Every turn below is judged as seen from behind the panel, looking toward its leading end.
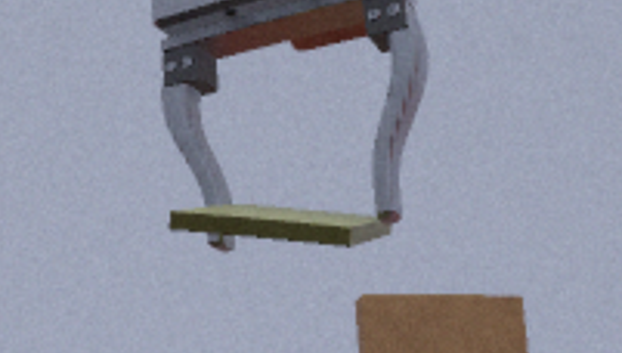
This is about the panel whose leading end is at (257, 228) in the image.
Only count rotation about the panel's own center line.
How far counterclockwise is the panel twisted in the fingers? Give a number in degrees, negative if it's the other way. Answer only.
15
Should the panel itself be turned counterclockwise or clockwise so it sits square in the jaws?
Clockwise
